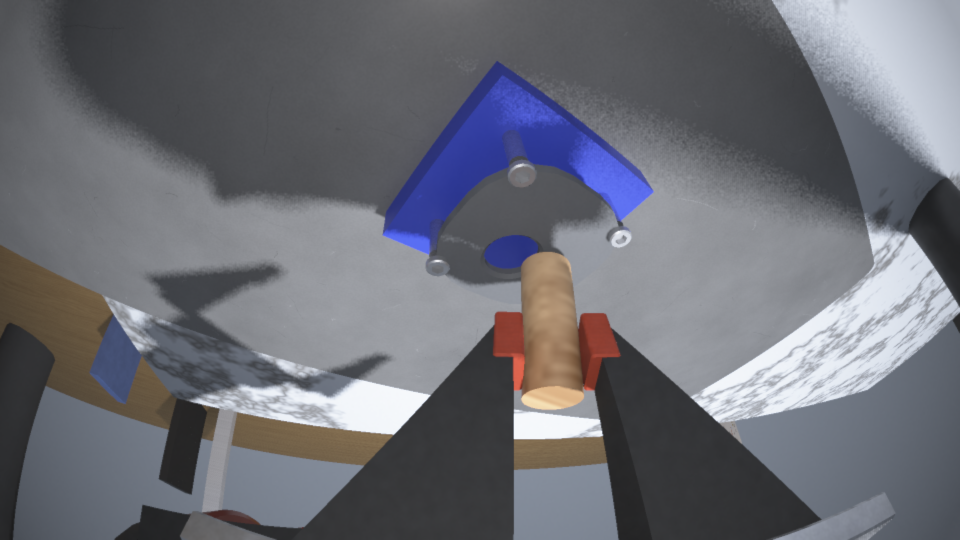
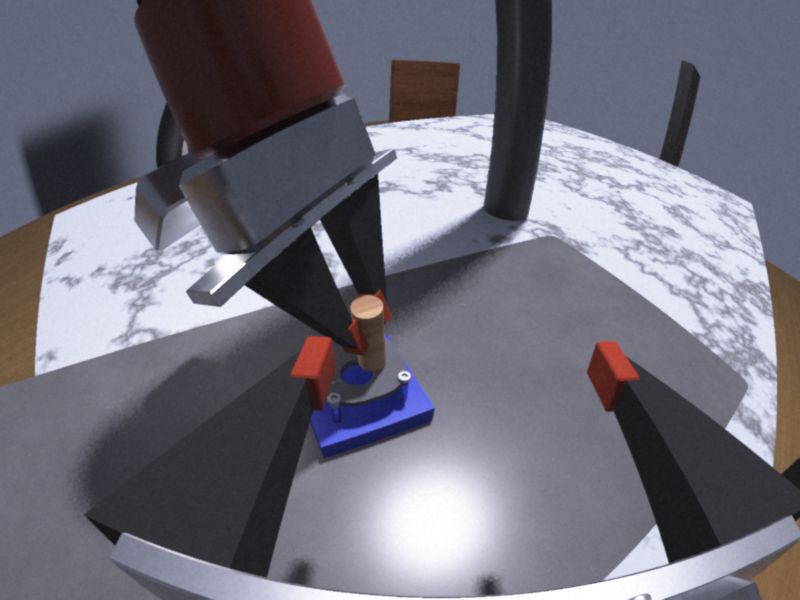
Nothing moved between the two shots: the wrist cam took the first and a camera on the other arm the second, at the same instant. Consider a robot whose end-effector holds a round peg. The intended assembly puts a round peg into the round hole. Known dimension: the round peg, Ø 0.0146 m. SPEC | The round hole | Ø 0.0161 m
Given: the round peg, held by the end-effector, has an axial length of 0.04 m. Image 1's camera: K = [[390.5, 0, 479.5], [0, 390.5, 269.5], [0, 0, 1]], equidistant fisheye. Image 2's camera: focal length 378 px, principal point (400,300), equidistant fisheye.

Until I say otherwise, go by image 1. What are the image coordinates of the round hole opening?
(512,258)
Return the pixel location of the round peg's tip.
(545,269)
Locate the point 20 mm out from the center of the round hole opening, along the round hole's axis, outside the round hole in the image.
(522,315)
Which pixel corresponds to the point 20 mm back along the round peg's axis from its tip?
(549,327)
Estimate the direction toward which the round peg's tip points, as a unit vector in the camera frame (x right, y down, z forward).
[0.05, -0.75, 0.65]
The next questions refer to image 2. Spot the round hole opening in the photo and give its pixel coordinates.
(357,372)
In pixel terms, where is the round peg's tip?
(372,359)
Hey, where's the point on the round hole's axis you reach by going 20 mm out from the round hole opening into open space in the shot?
(356,344)
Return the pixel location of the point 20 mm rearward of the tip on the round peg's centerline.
(369,335)
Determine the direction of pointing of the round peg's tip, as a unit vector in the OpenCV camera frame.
[0.01, 0.71, 0.70]
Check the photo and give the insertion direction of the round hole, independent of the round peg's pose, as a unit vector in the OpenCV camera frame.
[-0.05, 0.79, 0.61]
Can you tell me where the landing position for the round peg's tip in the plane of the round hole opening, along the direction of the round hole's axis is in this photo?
(372,362)
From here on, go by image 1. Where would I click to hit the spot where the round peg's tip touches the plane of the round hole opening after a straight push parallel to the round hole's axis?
(544,263)
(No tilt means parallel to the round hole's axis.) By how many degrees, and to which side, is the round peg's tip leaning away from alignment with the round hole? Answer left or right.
7.5 degrees, right
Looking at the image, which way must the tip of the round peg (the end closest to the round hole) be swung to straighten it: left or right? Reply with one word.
left
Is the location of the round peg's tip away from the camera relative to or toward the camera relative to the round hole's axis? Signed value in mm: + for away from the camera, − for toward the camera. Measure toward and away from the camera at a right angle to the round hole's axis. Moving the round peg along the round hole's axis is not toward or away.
+5.2
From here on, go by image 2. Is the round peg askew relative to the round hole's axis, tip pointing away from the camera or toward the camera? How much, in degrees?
6.7° away
